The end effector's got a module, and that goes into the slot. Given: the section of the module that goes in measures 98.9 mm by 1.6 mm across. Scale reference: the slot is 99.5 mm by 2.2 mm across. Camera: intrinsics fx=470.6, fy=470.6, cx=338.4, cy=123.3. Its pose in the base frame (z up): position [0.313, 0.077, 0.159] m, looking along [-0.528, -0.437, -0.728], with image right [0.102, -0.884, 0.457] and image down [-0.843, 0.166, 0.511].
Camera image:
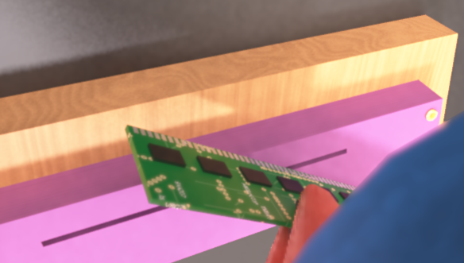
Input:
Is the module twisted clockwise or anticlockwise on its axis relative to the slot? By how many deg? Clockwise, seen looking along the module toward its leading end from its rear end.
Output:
Clockwise, 36 degrees

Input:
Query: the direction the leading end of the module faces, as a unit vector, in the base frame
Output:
[-0.05, 0.03, -1.00]

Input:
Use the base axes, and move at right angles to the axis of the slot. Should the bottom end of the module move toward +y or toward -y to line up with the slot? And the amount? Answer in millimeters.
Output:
+y, 20 mm

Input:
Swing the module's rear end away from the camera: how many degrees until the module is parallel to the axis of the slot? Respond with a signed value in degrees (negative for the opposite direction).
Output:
2

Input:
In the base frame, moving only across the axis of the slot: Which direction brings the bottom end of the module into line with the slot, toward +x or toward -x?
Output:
-x

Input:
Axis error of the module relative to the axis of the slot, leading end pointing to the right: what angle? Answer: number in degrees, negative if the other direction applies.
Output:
-3

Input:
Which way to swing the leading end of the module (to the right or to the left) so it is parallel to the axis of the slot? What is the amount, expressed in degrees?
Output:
Right, 3 degrees
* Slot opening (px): [213, 191]
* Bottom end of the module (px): [271, 165]
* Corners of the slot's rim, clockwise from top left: [48, 239], [342, 149], [341, 154], [51, 244]
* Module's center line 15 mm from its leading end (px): [290, 191]
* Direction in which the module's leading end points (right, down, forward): [-0.49, -0.47, 0.74]
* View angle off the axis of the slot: 42 degrees
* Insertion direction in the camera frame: [-0.46, -0.51, 0.73]
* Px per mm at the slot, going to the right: 3.2
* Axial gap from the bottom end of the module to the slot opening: 0 mm
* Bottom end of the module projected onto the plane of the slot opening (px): [271, 165]
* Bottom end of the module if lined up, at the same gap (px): [213, 192]
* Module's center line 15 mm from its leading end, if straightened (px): [288, 193]
